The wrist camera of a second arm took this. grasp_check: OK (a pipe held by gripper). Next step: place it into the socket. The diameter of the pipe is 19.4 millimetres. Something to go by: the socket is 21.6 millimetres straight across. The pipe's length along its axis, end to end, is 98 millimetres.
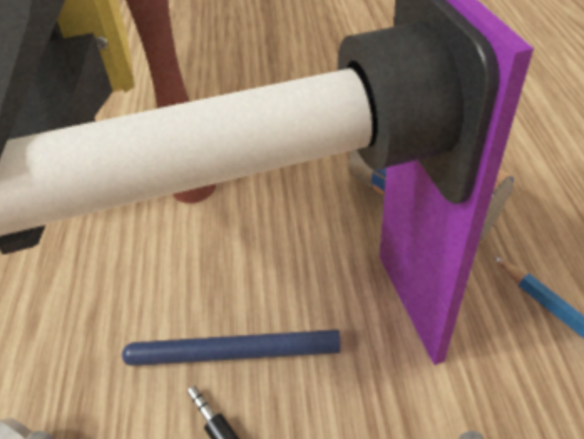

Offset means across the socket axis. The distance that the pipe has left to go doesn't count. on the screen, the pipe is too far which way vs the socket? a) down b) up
a
